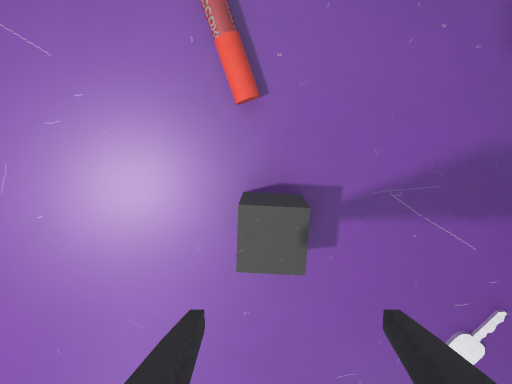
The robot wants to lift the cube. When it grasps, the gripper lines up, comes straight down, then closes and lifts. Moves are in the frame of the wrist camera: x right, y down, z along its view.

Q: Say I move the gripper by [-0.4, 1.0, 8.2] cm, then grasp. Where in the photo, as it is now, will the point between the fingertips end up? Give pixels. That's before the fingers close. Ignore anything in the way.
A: [271, 279]

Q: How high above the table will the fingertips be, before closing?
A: 3.1 cm

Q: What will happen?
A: The fingers miss it, and close on air.
